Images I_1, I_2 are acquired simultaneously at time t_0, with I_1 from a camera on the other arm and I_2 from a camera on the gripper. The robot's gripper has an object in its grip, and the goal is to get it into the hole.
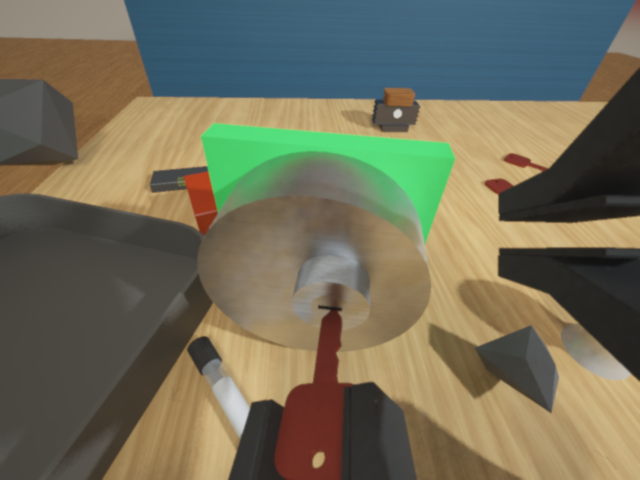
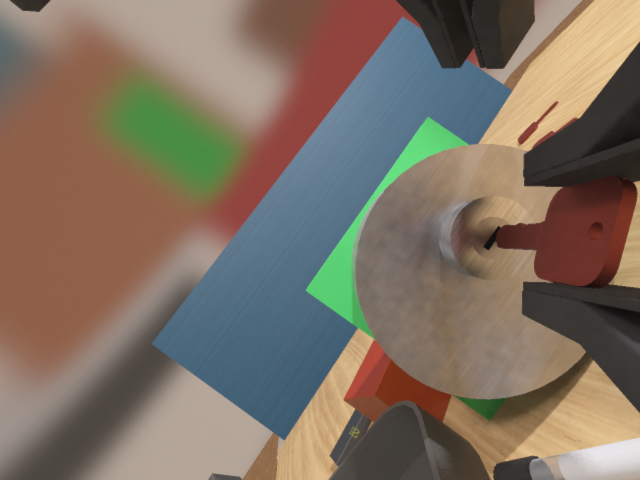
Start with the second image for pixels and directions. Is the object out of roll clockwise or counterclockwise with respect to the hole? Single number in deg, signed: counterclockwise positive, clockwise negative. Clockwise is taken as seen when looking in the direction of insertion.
20

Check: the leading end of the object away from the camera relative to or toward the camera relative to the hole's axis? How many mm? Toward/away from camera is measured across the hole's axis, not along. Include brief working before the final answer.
The second image: tip at [499, 235], hole at [493, 238]
The first image: tip at [334, 311], hole at [330, 308]
Let g be the gap along the axis, d the offset away from the second image's camera, and s the offset downward in the second image
s ≈ -0.8 mm
In the second image it looks 1.7 mm out along the axis: 0.4 g + 0.91 d + 0.01 s = 1.7
In the first image it looks 1.1 mm out along the axis: 0.81 g + 0.47 d + 0.35 s = 1.1
Solving: g = 0.8 mm, d = 1.5 mm
Answer: Away, 1.5 mm

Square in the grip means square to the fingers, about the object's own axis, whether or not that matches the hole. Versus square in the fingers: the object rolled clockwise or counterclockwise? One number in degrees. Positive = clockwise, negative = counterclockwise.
13
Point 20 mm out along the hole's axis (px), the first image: [323, 361]
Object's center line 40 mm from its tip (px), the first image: [320, 438]
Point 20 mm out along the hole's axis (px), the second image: [526, 237]
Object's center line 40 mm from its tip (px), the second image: [585, 233]
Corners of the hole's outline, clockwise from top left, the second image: [498, 225], [503, 229], [488, 250], [482, 247]
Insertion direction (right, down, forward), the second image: [0.04, 0.00, 1.00]
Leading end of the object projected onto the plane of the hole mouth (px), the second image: [498, 235]
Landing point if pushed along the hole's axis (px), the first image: [334, 310]

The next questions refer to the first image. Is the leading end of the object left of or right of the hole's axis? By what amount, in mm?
Right, 1.6 mm

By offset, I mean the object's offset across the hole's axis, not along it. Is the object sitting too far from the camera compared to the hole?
Yes

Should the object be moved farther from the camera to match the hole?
No
